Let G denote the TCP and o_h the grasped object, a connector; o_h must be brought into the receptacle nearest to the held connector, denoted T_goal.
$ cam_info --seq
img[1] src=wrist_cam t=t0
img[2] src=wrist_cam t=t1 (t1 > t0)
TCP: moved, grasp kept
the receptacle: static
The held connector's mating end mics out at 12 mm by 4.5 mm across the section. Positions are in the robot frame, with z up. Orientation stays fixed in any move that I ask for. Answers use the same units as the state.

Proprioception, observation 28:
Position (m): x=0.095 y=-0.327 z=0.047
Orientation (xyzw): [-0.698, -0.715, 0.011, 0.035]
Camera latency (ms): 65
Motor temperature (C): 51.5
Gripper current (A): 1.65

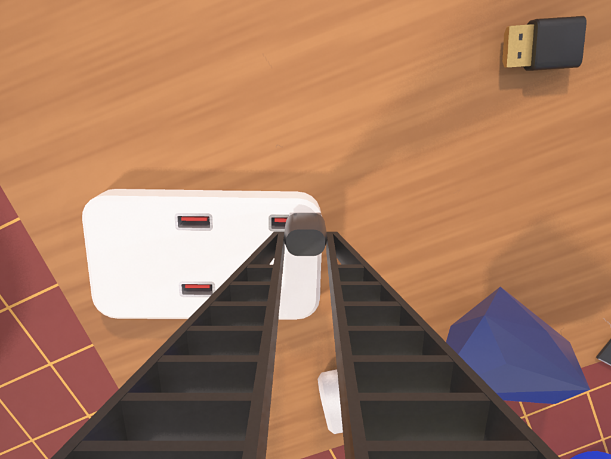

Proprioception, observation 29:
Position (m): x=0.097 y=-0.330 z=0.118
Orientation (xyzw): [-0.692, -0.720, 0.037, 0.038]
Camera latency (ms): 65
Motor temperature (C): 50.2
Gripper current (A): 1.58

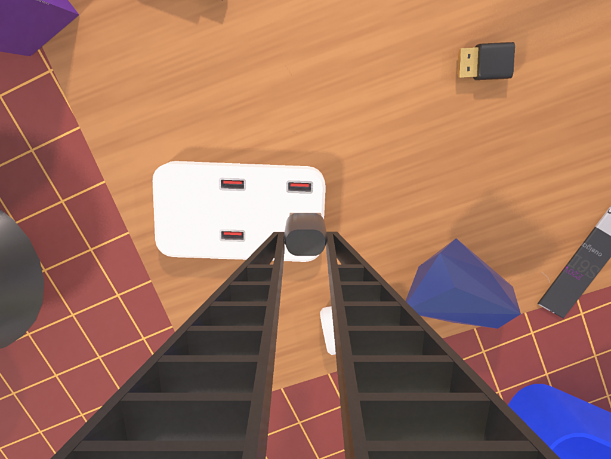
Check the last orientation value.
[-0.692, -0.720, 0.037, 0.038]
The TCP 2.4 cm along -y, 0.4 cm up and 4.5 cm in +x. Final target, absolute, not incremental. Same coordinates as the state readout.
x=0.142 y=-0.354 z=0.122
